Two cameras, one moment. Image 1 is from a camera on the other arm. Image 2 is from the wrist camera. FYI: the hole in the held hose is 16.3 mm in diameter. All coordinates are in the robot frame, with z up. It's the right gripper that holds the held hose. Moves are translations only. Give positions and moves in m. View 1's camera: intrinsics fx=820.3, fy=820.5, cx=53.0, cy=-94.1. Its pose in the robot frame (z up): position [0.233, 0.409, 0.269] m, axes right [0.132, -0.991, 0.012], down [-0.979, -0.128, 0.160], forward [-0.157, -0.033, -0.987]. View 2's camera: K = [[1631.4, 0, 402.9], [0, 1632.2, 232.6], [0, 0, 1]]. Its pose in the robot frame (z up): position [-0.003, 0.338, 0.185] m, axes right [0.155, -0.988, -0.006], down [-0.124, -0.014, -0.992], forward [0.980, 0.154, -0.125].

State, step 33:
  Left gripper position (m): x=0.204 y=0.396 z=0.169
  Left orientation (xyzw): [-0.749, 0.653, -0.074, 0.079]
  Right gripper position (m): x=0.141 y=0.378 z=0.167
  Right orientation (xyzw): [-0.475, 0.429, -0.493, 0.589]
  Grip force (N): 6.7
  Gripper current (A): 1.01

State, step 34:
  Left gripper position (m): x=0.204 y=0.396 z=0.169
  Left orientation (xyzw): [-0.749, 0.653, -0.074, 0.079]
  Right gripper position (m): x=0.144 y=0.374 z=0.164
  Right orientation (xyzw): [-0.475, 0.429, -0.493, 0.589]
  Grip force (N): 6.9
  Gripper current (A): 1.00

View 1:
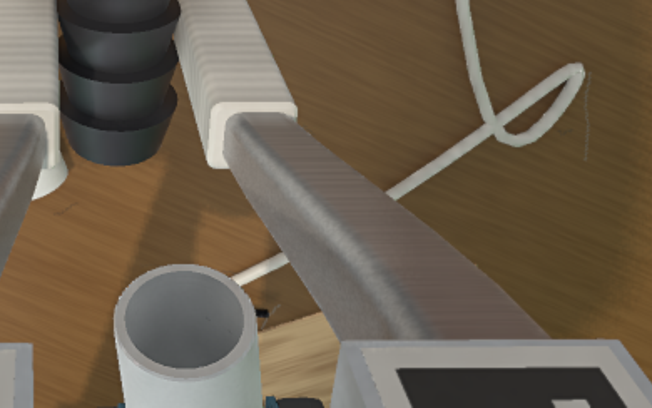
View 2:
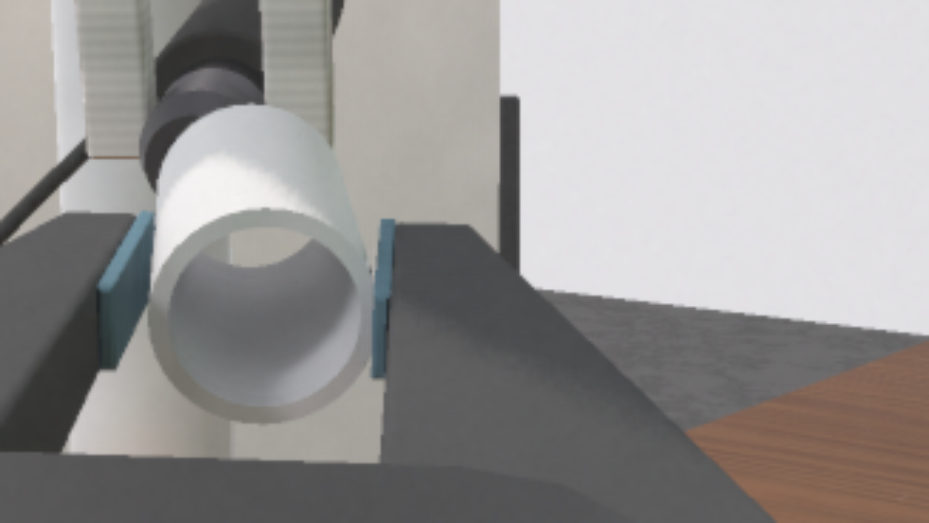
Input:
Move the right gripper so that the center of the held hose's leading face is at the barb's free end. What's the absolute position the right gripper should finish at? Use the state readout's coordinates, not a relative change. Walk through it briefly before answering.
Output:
Now at x=0.144 y=0.374 z=0.164
Move by x=0.025 y=0.013 z=0.001
x: 0.144 + 0.025 = 0.169
y: 0.374 + 0.013 = 0.387
z: 0.164 + 0.001 = 0.165
Answer: x=0.169 y=0.387 z=0.165
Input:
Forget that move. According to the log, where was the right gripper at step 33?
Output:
x=0.141 y=0.378 z=0.167
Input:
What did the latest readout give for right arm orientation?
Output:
[-0.475, 0.429, -0.493, 0.589]
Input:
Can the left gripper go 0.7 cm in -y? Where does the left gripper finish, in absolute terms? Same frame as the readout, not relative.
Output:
x=0.204 y=0.389 z=0.169
